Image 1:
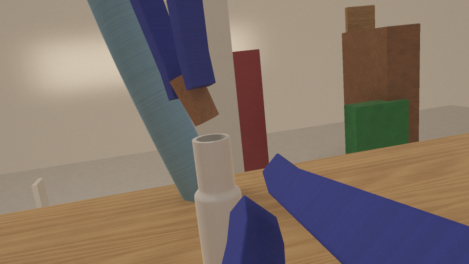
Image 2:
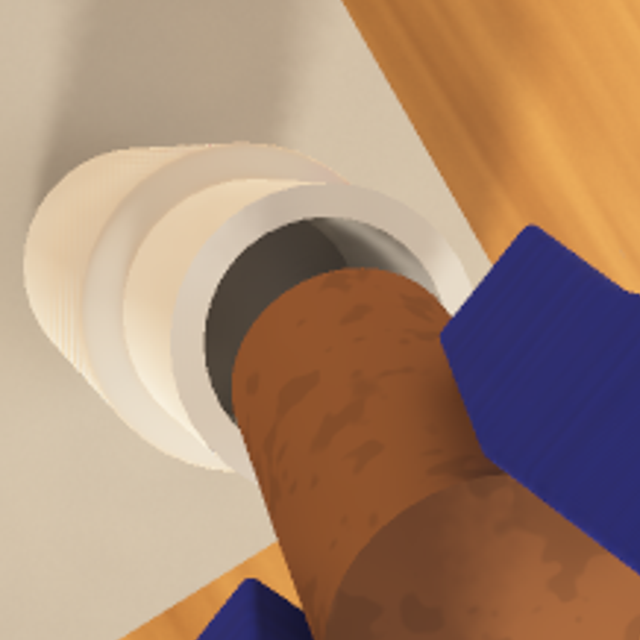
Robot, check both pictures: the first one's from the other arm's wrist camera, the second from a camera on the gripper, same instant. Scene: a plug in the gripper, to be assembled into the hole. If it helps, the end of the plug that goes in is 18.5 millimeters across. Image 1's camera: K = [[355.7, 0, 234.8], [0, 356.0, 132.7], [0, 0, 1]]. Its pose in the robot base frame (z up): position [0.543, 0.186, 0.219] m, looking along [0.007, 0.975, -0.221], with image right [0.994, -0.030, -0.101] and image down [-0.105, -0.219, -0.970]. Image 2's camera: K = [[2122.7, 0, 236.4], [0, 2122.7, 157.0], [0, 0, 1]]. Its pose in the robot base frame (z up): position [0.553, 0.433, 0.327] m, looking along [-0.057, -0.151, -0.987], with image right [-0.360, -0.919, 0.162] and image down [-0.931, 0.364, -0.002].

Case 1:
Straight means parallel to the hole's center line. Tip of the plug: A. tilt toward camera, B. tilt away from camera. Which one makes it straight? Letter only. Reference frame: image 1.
B
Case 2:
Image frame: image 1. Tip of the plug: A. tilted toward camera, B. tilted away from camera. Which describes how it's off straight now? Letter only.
A
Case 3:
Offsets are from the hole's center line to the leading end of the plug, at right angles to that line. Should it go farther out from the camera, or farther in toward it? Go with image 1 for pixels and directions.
Farther in toward the camera, 1.5 mm.
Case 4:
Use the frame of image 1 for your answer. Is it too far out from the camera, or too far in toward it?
Too far out from the camera, 1.5 mm.
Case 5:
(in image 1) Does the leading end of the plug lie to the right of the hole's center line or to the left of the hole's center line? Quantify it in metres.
0.0010 m left
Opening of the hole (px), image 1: x=211, y=137
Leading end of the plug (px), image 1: x=207, y=120
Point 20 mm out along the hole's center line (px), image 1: x=207, y=107
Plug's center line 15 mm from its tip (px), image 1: x=196, y=98
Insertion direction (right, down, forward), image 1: [0.10, 0.97, 0.22]
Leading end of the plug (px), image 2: x=347, y=376
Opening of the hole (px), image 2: x=326, y=341
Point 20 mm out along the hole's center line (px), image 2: x=387, y=366
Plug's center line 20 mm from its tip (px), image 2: x=430, y=520
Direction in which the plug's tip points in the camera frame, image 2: [-0.21, -0.36, 0.91]
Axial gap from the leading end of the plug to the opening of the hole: 0.0115 m
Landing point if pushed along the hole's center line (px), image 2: x=315, y=361
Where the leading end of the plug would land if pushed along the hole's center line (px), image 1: x=209, y=137
